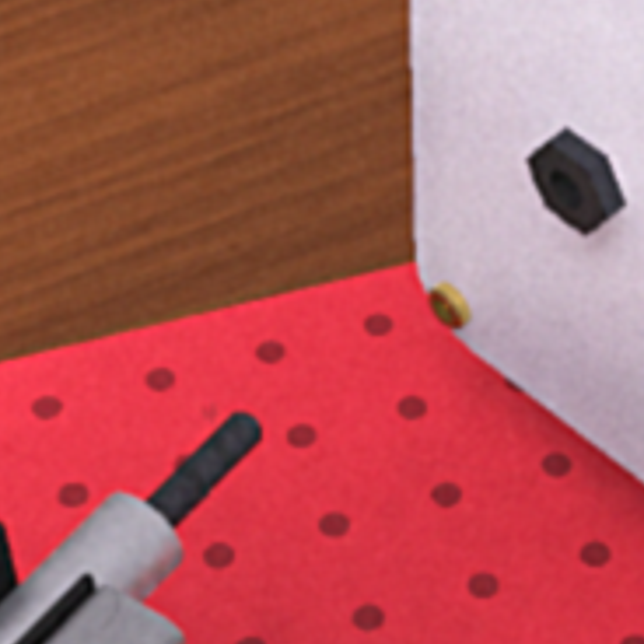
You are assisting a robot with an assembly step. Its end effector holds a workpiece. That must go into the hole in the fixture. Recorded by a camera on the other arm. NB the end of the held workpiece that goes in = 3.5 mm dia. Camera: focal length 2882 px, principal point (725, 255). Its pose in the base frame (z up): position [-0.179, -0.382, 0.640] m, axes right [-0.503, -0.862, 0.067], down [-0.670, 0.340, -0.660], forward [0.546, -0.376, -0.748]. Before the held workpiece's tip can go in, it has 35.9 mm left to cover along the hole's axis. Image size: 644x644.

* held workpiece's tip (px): (251, 422)
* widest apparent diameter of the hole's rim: 46 px
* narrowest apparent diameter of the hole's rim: 23 px
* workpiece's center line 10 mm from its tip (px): (176, 498)
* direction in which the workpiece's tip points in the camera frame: [0.54, -0.61, 0.59]
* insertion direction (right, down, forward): [0.66, -0.53, 0.53]
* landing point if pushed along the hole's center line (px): (540, 205)
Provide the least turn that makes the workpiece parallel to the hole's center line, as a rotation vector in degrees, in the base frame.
[0, 0, -9]
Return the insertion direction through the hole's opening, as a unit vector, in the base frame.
[0.31, -0.95, 0.00]
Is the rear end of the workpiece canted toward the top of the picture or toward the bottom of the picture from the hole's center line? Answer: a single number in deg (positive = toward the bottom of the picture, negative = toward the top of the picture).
8
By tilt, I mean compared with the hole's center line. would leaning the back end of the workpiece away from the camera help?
yes
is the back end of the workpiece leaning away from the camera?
no
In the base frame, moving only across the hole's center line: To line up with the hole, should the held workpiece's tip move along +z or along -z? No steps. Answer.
+z
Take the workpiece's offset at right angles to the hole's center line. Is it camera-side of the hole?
No.
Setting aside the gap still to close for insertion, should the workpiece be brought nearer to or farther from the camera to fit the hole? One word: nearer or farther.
nearer
